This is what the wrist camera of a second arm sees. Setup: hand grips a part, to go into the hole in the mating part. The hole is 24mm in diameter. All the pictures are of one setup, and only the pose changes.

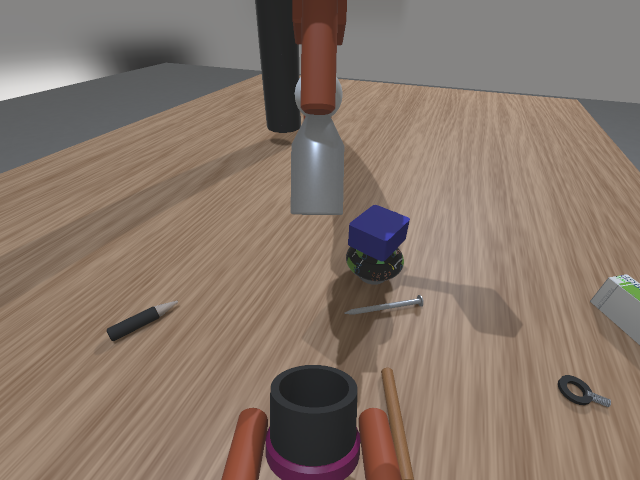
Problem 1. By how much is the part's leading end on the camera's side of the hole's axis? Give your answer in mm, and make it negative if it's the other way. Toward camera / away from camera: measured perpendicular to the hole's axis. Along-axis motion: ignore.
-28.3
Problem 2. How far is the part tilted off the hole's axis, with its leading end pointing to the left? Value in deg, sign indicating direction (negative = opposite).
0
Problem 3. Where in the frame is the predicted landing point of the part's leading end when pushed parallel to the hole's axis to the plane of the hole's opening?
(314, 349)
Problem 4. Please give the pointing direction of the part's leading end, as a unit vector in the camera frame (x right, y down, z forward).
[-0.02, 1.00, 0.05]

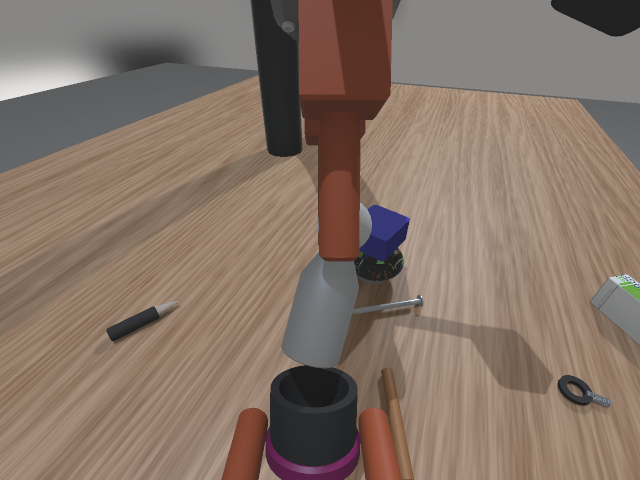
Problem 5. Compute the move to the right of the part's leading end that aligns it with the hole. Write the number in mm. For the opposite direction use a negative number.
1.7
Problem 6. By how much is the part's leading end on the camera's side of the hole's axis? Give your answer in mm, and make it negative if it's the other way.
-6.7
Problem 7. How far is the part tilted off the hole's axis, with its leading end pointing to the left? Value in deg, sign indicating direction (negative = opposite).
14
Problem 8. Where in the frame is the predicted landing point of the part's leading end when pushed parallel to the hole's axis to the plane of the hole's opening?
(309, 375)
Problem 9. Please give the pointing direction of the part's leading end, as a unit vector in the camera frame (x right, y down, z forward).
[-0.26, 0.97, 0.03]

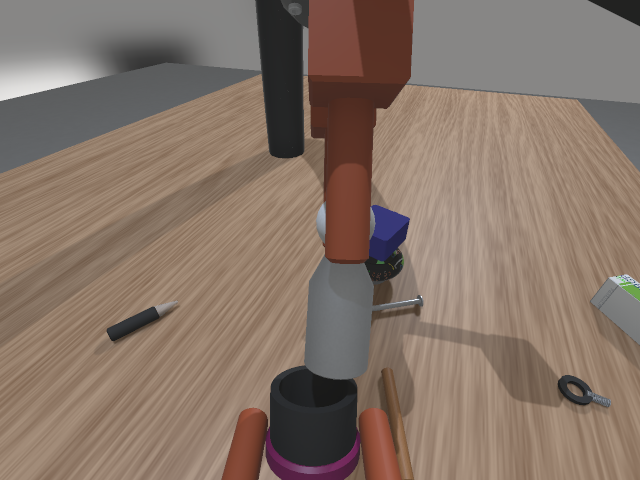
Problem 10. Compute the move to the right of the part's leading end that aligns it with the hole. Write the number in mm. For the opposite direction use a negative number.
-7.2
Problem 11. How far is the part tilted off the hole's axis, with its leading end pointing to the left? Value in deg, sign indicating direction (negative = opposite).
2
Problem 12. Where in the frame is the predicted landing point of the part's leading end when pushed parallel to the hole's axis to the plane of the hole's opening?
(335, 386)
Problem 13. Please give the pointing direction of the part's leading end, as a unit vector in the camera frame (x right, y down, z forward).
[-0.06, 0.99, 0.08]
